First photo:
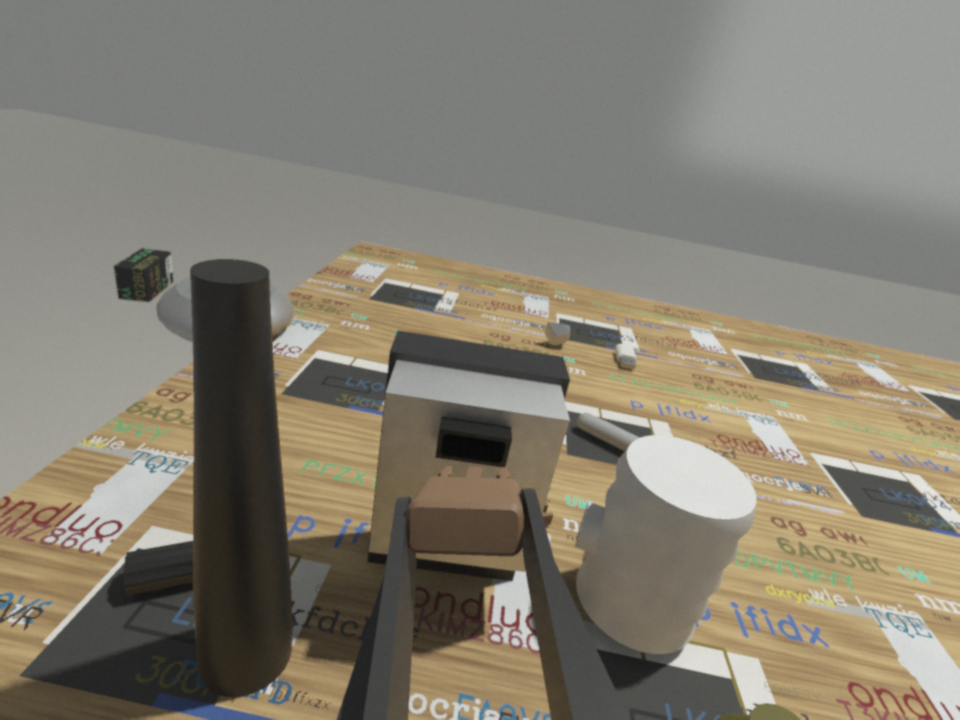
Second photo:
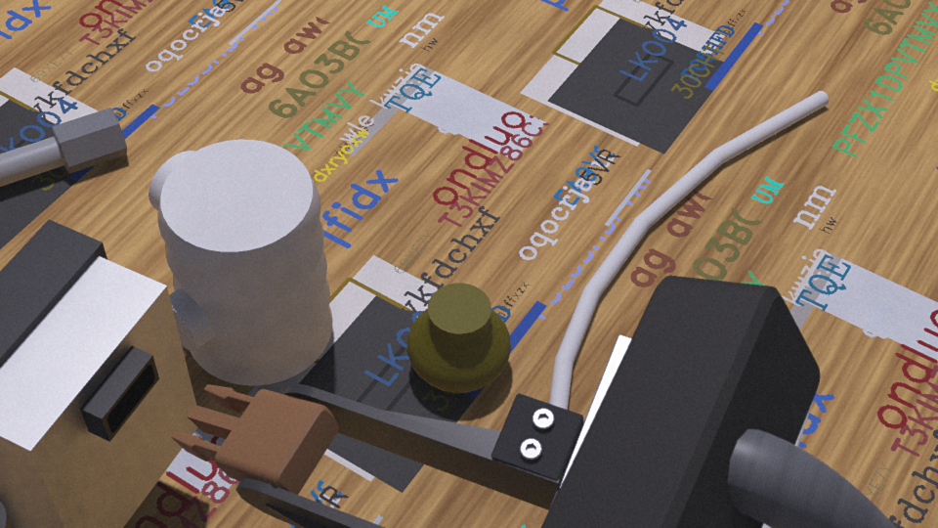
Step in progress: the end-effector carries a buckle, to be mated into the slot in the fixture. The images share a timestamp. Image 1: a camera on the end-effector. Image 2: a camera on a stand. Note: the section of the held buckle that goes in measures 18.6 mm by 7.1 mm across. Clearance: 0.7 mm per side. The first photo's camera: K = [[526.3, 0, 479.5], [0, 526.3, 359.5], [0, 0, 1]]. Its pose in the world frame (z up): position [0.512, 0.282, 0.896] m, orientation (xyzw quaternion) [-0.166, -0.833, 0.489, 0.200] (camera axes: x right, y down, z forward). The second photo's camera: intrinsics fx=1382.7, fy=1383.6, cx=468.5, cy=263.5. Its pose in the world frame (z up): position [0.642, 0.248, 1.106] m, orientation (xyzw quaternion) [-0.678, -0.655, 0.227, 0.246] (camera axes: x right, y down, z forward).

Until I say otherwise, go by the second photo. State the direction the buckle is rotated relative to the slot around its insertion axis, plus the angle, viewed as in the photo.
counterclockwise, 9°
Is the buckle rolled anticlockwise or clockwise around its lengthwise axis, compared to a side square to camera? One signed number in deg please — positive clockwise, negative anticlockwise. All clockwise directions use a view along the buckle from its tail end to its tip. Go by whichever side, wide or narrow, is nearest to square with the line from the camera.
+21
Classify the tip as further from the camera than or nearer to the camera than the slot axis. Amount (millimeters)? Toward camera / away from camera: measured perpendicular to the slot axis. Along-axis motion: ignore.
Nearer, 5 mm
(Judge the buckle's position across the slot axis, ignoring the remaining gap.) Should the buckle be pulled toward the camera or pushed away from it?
pushed
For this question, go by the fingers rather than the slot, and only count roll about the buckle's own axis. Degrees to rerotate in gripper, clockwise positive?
-5°
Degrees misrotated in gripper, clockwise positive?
+5°
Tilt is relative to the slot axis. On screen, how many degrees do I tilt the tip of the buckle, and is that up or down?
5°, up
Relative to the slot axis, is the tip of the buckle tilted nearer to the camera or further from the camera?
Further
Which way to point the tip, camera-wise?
Toward the camera.
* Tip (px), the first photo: [475, 480]
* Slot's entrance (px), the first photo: [473, 448]
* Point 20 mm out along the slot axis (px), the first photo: [471, 491]
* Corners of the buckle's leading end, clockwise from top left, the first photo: [445, 465], [506, 467], [506, 494], [444, 492]
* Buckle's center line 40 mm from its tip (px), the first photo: [464, 525]
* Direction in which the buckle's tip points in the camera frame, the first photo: [0.04, 0.01, 1.00]
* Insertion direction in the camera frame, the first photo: [0.01, -0.45, 0.89]
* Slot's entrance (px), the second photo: [131, 398]
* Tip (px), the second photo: [197, 418]
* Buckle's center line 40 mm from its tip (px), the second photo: [301, 449]
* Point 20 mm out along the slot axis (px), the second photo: [194, 427]
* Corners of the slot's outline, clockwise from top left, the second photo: [150, 361], [155, 379], [112, 435], [105, 417]
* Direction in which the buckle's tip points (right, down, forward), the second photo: [-0.75, -0.12, 0.65]
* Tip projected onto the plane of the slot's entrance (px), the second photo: [128, 385]
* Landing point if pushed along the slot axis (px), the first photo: [476, 434]
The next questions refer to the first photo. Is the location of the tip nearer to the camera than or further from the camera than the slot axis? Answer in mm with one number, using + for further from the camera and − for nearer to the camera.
-6
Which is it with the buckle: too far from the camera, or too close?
Too close to the camera, 6 mm.
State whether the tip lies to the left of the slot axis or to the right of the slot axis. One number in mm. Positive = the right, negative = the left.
+1
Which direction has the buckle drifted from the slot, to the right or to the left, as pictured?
It has drifted to the right.
